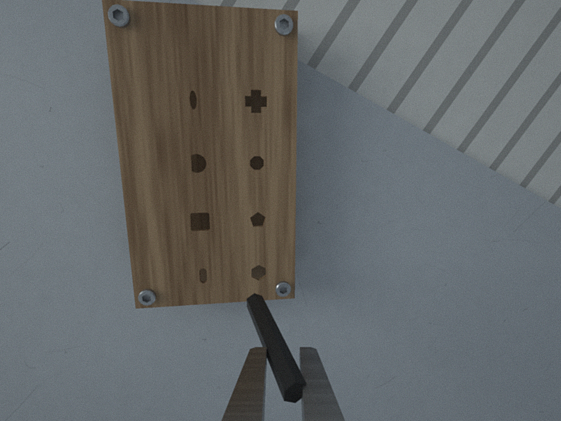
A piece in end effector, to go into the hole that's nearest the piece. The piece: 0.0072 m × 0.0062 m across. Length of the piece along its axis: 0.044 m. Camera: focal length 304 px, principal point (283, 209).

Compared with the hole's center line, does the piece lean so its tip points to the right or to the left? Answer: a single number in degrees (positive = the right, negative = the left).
-11

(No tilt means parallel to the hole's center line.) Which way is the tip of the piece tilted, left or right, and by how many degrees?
Left, 11 degrees

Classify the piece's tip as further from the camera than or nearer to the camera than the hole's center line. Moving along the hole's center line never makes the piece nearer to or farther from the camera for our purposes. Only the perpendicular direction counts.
Further

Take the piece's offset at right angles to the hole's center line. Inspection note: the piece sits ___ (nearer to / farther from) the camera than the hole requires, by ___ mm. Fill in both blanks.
Farther from, 4 mm

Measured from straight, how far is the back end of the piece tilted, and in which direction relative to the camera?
5°, away from the camera

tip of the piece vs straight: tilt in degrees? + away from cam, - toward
-5°

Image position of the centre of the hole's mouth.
(258, 272)

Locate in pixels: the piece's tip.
(254, 300)

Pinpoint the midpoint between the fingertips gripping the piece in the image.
(283, 351)

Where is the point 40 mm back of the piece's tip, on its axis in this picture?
(289, 379)

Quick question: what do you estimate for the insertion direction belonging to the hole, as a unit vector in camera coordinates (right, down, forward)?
[-0.13, -0.21, 0.97]

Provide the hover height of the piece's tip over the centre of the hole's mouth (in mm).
16 mm

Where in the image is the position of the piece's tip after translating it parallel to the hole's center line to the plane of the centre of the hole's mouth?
(252, 283)

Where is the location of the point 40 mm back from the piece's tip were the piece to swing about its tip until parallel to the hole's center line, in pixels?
(260, 376)
